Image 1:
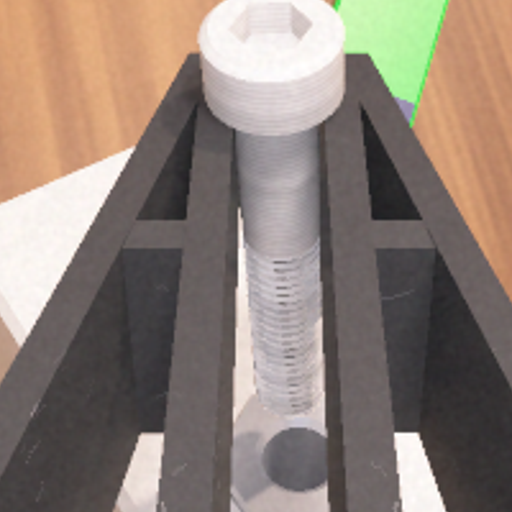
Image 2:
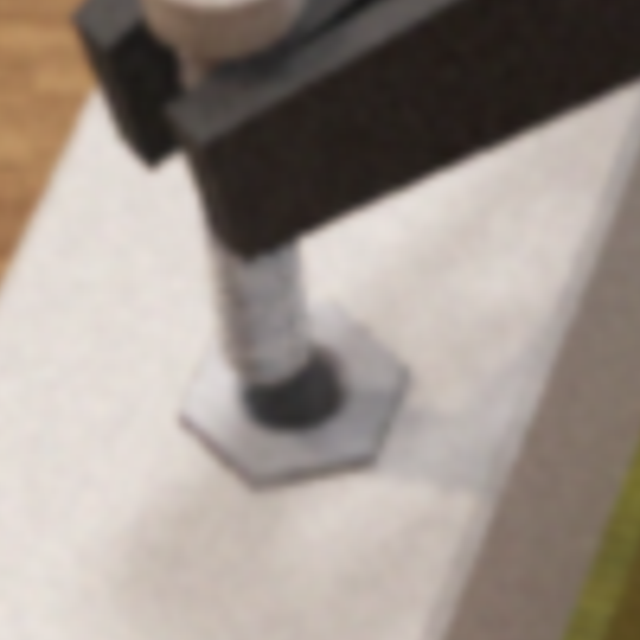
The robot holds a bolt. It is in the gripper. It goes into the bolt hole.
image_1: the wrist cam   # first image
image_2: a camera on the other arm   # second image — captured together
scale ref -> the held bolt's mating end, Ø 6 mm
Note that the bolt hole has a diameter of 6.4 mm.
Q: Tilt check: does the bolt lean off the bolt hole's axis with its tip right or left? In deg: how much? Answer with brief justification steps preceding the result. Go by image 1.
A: Tip at [290, 389]
30 mm back along its center line: [276, 136]
If it were straight, that would be at [292, 132]
The difference has a component of 15.6 px left
At about 14.61 px/mm, that's 15.6 / 14.61 = 1.1 mm
Its rear end leans asin(1.1 / 30) = 2° that way, so its tip points right
=> right, 2°
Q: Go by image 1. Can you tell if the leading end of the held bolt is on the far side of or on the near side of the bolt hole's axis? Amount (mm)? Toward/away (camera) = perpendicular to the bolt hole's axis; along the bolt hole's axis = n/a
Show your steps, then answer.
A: Image 1: tip at [290, 389], bolt hole at [298, 454]
Image 2: tip at [264, 347], bolt hole at [292, 387]
Let g be the gap along the axis, d the offset away from image 1's camera, and s the offset to the right in image 1
s ≈ -0.8 mm
In image 1 it looks 5.2 mm out along the axis: 0.54 g + 0.84 d + 0.01 s = 5.2
In image 2 it looks 2.7 mm out along the axis: 0.6 g - 0.38 d + 0.7 s = 2.7
Solving: g = 6.7 mm, d = 1.9 mm
=> far side, 1.9 mm
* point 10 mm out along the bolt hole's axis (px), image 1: [300, 386]
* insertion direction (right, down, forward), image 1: [0.00, 0.74, 0.68]
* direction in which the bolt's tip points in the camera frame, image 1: [0.03, 0.73, 0.69]
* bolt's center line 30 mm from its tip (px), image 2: [229, 45]
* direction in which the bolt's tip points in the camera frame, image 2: [0.08, 0.50, 0.86]
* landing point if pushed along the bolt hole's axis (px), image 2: [275, 410]
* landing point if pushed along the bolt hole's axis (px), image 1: [290, 434]
